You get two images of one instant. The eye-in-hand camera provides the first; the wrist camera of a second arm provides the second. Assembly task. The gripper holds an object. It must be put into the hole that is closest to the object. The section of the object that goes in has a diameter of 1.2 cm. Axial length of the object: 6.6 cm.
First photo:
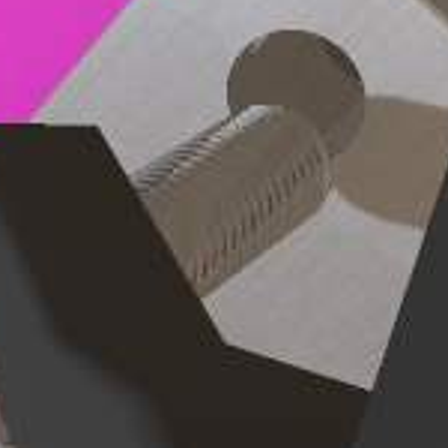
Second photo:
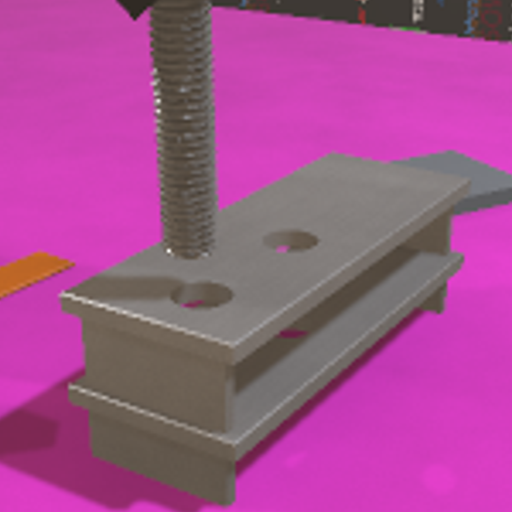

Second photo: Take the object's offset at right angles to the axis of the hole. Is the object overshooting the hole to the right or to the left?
left
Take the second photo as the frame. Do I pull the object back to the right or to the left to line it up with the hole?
right
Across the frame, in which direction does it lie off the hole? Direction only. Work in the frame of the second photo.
left
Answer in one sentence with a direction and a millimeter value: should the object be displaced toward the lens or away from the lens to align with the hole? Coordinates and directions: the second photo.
It should be displaced 2.8 mm toward the lens.
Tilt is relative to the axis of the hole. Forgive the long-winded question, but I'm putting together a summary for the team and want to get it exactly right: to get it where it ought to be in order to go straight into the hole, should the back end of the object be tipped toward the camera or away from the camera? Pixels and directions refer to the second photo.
Away
